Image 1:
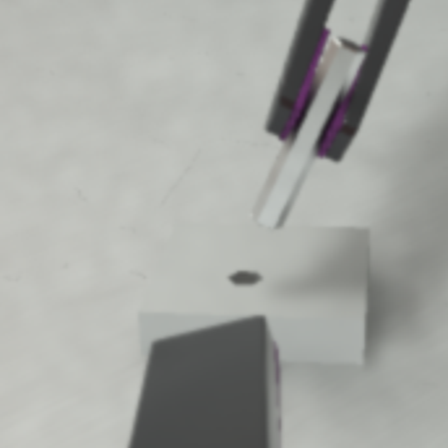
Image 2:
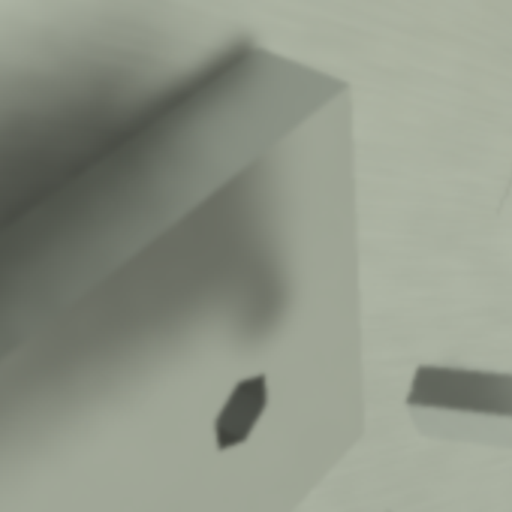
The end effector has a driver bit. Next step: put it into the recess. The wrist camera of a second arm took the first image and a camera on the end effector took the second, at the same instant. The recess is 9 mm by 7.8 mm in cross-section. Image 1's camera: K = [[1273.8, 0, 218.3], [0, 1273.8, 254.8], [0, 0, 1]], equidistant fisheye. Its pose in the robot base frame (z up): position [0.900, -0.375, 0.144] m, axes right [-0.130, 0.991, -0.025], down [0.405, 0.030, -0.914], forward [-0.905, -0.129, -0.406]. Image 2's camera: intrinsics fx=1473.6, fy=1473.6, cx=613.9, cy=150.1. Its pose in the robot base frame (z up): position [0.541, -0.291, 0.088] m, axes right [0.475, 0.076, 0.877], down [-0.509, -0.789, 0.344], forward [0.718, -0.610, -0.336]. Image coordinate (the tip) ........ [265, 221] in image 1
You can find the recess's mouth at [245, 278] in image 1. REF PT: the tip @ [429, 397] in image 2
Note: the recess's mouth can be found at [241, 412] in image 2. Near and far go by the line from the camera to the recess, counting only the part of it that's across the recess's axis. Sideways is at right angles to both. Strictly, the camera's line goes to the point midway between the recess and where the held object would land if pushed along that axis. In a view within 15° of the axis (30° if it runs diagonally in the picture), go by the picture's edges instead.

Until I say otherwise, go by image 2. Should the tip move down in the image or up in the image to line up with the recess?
Down
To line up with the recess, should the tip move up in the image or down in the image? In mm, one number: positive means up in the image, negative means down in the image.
-9.6
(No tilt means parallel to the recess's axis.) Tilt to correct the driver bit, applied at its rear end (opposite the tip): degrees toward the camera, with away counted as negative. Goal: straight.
-20°
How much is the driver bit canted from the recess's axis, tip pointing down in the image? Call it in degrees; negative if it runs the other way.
14
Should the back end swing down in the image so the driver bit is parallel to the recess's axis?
Yes
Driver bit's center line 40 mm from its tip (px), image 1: [336, 72]
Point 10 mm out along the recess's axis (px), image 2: [319, 451]
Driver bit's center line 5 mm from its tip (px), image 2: [467, 401]
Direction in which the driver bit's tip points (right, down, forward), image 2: [-0.83, 0.01, 0.56]
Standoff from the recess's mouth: 18.2 mm
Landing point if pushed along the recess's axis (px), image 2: [284, 327]
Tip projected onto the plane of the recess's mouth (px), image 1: [266, 292]
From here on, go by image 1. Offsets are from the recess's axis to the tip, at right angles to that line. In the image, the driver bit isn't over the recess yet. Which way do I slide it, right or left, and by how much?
Left, 5.1 mm
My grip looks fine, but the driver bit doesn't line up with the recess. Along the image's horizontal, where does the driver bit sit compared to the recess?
To the right of it.
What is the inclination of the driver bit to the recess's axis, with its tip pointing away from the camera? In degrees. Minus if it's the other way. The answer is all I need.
3
